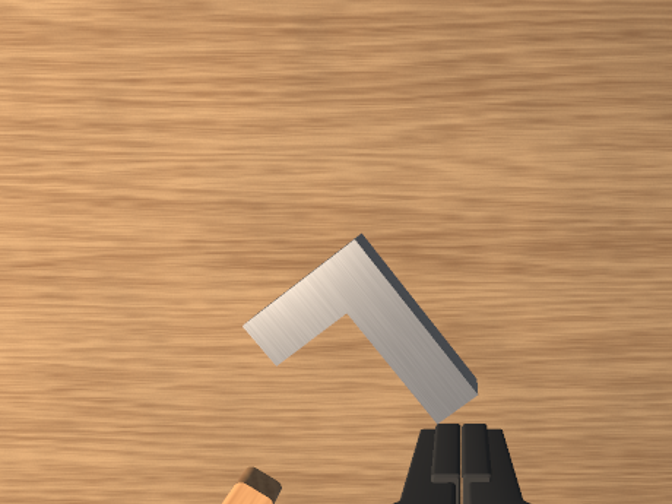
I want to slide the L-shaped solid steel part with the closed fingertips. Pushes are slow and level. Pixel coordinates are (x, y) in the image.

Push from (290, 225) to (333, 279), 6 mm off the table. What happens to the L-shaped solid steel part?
It slides along with almost no turn.
